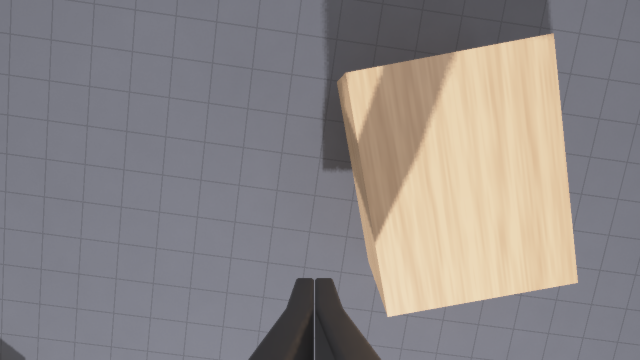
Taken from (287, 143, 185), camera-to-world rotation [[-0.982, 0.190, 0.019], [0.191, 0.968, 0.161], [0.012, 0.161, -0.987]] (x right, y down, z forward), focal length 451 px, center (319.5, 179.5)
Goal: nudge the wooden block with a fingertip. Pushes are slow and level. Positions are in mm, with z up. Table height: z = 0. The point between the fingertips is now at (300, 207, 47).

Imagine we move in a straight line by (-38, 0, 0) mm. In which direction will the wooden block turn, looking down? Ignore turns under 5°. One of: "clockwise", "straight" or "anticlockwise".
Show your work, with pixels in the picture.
The push goes from (314, 310) to (429, 287).
In the picture, it goes mostly right.
The center of mass is at (442, 170). Projected to the push's height, it's at (462, 179).
The push's line passes below the center of mass.
Pushing right, below the center of mass, turns it counterclockwise.
Answer: anticlockwise
